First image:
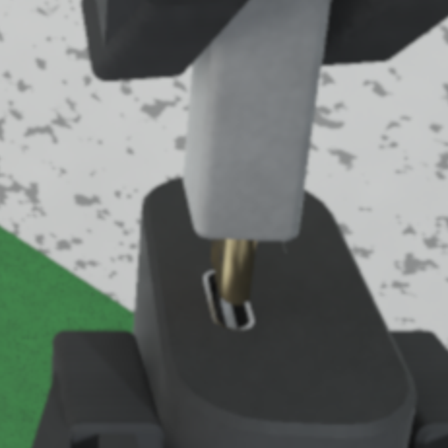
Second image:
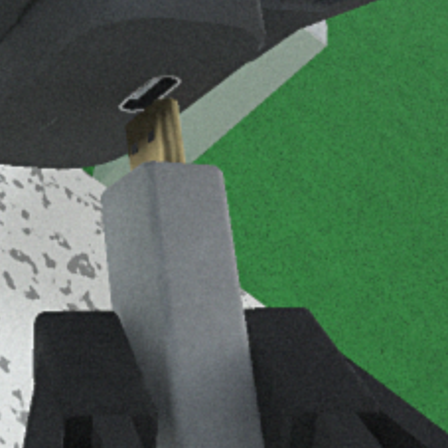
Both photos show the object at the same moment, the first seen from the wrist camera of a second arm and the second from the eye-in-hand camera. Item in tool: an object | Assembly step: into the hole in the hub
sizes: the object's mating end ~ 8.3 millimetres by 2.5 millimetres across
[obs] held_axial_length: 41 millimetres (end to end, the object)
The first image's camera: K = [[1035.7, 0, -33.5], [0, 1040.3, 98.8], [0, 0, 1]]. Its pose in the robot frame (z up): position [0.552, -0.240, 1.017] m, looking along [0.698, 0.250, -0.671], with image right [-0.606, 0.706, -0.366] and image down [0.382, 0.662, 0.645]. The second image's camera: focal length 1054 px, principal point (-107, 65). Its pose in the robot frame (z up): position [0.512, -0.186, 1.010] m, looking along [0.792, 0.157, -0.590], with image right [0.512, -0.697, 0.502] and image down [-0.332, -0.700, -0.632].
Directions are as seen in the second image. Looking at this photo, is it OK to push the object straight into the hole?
Yes. It's lined up and straight, so push it straight in.
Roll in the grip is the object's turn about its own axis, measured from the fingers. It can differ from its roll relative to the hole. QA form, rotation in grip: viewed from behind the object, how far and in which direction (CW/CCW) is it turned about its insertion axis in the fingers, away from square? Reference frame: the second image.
14° CW
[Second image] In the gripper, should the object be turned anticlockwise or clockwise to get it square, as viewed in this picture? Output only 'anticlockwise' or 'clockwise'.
anticlockwise
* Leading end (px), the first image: (229, 279)
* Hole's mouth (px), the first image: (227, 299)
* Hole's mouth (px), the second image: (148, 94)
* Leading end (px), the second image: (150, 112)
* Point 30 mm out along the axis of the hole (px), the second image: (188, 407)
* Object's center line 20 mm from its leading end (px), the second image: (175, 315)
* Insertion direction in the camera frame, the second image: [-0.02, -0.91, 0.41]
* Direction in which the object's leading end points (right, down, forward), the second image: [-0.02, -0.91, 0.41]
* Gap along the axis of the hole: 1.9 mm
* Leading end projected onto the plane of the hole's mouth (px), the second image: (148, 94)
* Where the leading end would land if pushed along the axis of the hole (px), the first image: (227, 298)
